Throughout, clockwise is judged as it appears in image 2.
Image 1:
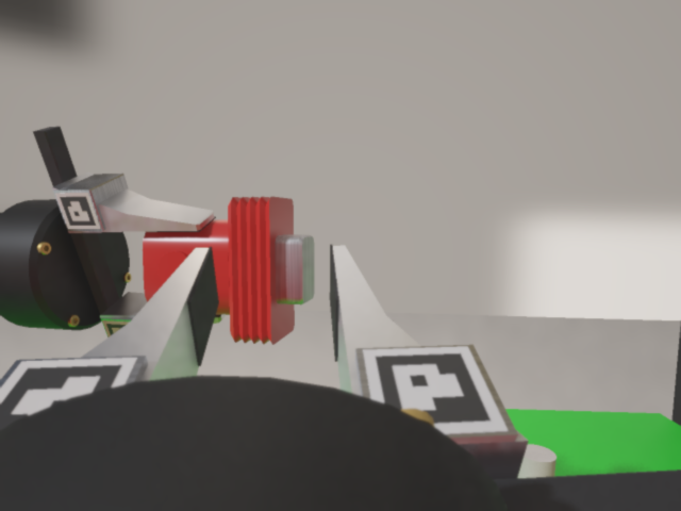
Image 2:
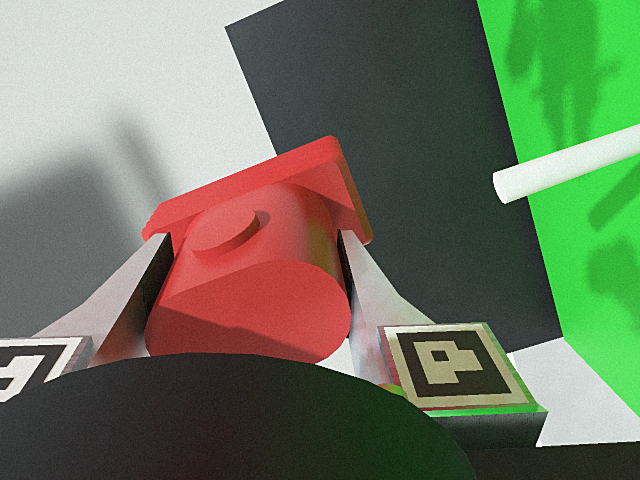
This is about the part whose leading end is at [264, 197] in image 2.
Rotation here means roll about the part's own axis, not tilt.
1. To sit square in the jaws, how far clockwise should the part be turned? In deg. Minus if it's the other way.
22.0
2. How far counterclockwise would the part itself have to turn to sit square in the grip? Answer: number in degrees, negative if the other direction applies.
-22.0
